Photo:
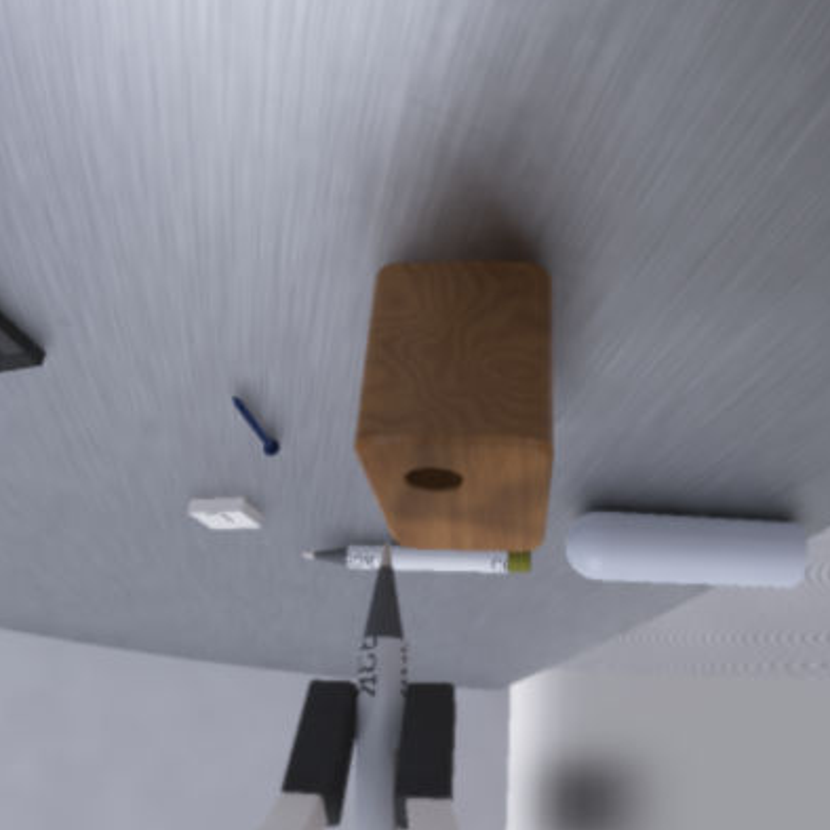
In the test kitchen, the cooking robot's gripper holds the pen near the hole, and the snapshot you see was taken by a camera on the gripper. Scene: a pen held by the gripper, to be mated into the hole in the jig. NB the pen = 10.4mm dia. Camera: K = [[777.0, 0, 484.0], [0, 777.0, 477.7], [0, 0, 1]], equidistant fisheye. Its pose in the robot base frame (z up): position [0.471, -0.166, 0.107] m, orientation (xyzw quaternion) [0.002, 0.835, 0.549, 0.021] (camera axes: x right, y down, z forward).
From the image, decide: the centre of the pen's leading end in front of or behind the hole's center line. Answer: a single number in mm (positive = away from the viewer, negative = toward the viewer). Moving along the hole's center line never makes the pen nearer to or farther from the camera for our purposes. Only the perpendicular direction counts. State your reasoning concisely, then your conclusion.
Leading end at (386,543), hole at (434,480)
Gap along the axis ≈ 10.3 mm
Pushed straight in, it lands at (390,499)
Its miss has a component of 22.2 px away from the viewer
Scale that way ≈ 1.73 px/mm
Offset = 22.2 / 1.73 = 12.8 mm
Final answer: +12.8
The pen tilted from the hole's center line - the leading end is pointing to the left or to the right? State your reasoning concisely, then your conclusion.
Leading end at (386,543)
50 mm back along its center line: (380,773)
If it were straight, that would be at (371,773)
The difference has a component of 9.7 px to the right
At about 4.89 px/mm, that's 9.7 / 4.89 = 2.0 mm
Its tail end leans asin(2.0 / 50) = 2° that way, so its leading end points to the left
Final answer: Left
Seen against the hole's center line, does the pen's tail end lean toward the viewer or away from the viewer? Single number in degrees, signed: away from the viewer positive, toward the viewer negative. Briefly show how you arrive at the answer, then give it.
If it were straight, the pen would be seen about 72° from end-on
It's seen about 72° from end-on
Its tail end leans 72 - 72 = 0°
Final answer: 0
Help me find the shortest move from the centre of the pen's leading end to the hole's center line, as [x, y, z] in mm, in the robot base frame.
[-10.9, -11.4, 0.0]
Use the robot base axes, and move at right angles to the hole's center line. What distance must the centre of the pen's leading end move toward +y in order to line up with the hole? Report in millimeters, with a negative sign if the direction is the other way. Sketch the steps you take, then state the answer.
Move to the right ≈ 9.2 mm, along [-0.99, 0.14, 0.00]
Move away from the viewer ≈ -12.8 mm, along [0.14, 0.99, 0.00]
y: 9.2 × 0.14 + -12.8 × 0.99 = -11.4 mm
Final answer: -11.4
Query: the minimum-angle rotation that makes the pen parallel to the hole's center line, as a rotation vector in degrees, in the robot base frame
[0, 2, 0]
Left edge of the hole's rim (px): (404,478)
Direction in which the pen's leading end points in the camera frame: [-0.01, -0.92, 0.40]
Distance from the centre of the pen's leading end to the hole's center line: 15.7 mm
